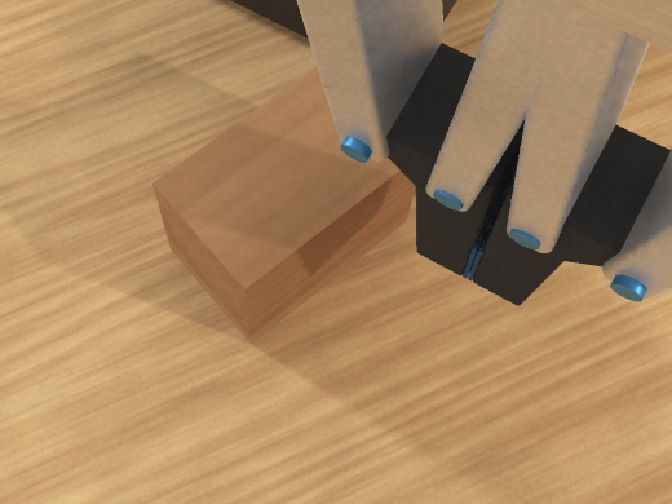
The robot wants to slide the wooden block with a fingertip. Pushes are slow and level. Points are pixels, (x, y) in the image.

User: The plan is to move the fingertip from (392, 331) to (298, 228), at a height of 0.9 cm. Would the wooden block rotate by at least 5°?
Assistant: No
